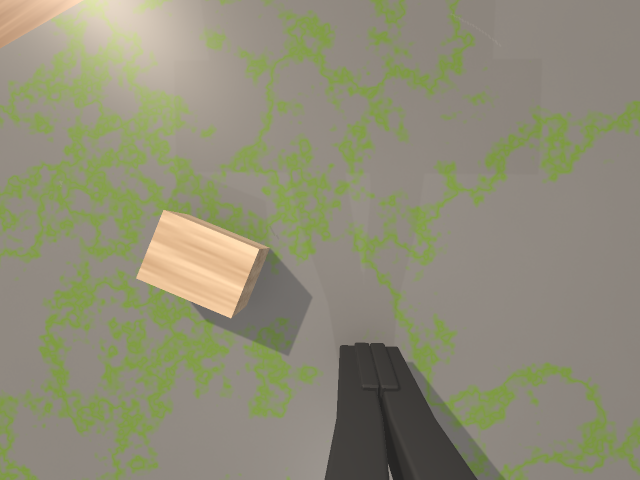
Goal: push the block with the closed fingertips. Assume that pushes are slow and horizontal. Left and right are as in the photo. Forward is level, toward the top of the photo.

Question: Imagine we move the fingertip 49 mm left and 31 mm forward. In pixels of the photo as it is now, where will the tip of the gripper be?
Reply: [227, 271]

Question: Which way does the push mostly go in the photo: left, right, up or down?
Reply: left

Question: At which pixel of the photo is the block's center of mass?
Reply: [208, 261]

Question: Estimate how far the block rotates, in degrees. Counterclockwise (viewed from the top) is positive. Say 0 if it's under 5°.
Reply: 0
